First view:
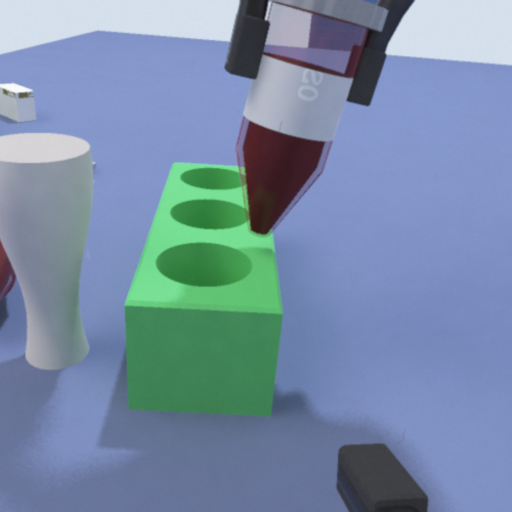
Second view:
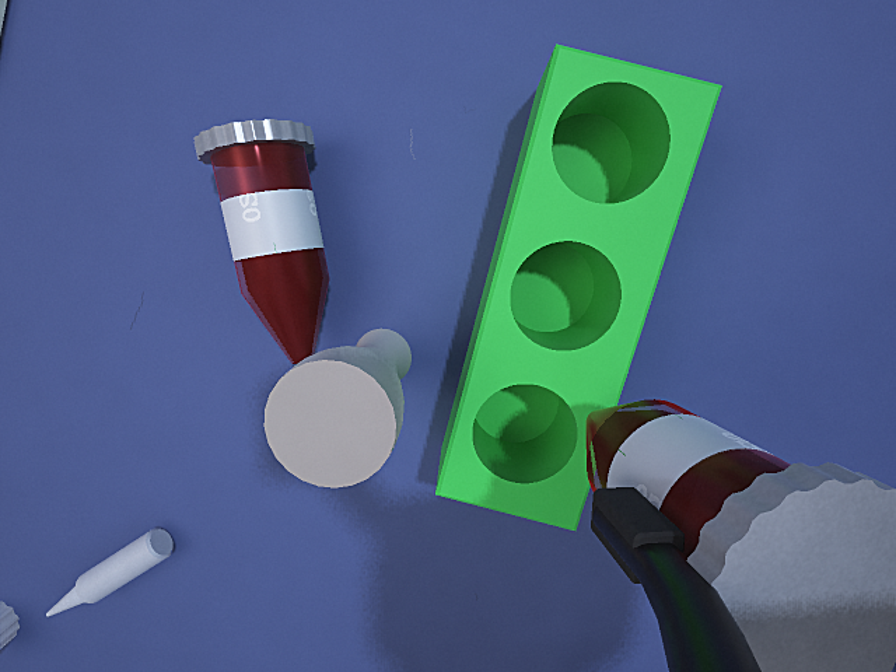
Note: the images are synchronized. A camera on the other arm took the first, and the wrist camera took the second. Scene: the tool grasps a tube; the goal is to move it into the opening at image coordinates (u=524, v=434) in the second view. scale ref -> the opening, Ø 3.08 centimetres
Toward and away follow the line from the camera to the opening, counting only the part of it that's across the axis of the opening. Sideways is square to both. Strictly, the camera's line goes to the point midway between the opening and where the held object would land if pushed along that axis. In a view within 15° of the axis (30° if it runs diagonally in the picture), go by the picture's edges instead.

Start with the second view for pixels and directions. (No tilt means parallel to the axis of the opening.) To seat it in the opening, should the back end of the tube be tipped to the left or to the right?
left
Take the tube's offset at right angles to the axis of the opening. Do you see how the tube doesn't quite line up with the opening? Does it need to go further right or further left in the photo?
It needs to go further left.
